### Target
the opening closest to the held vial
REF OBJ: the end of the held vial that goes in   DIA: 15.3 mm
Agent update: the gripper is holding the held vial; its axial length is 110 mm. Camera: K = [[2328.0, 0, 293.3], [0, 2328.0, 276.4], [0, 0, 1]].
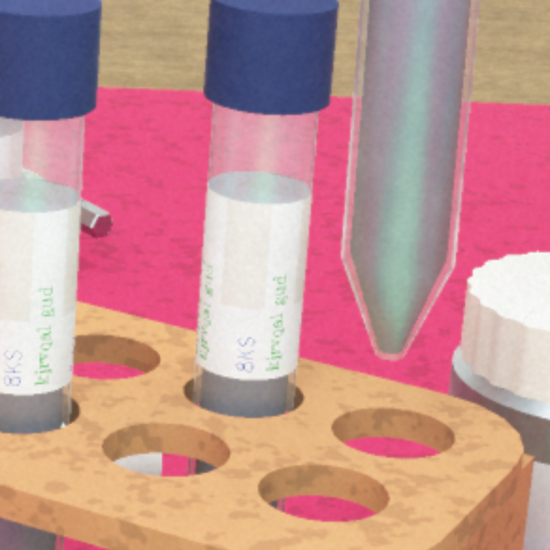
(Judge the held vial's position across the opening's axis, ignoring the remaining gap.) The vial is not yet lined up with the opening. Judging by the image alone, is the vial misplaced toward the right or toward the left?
Toward the right
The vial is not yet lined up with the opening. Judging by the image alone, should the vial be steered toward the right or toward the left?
Toward the left
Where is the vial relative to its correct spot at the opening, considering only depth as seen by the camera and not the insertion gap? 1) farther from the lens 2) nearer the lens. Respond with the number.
1
